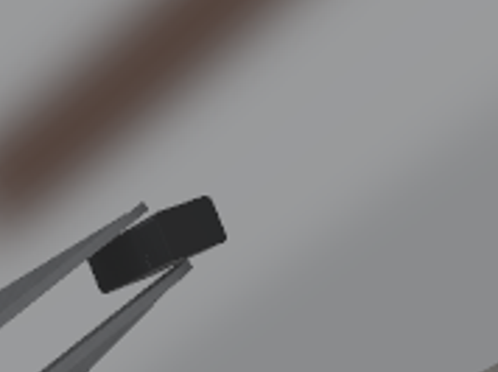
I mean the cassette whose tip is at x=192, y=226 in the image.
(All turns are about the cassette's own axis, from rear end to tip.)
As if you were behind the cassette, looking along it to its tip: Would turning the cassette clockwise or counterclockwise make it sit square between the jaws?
Clockwise

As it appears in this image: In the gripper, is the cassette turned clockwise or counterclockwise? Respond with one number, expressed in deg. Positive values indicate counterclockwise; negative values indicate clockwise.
-16

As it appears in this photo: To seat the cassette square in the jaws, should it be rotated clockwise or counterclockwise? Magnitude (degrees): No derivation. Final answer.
Counterclockwise, 16 deg

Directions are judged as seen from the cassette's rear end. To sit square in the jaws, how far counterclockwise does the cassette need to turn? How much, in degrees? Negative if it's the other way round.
-16
